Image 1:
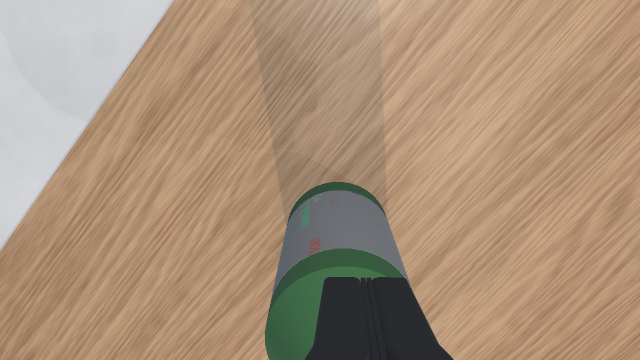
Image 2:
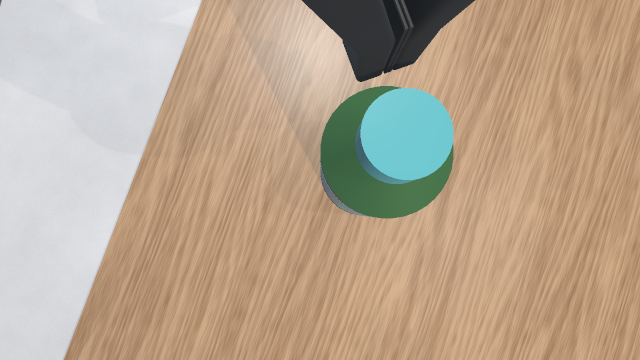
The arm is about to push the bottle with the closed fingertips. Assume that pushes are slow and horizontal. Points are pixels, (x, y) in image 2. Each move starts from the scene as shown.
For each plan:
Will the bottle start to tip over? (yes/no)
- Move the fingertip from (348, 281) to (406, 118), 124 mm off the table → yes
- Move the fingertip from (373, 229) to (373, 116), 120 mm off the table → yes
